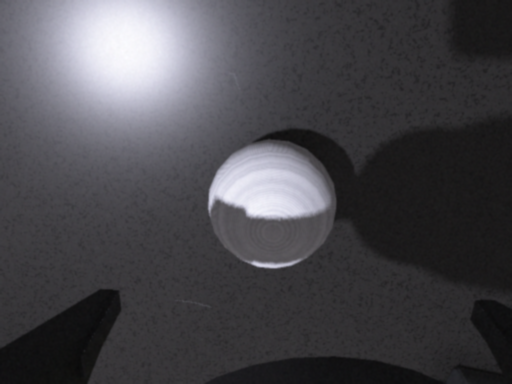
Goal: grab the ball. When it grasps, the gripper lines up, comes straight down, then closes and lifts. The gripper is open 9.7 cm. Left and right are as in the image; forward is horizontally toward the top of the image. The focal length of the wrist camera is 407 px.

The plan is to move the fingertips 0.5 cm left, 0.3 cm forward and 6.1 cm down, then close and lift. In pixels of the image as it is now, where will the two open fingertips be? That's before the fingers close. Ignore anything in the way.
(157, 204) and (391, 210)

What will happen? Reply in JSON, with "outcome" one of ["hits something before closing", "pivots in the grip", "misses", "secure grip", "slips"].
{"outcome": "secure grip"}
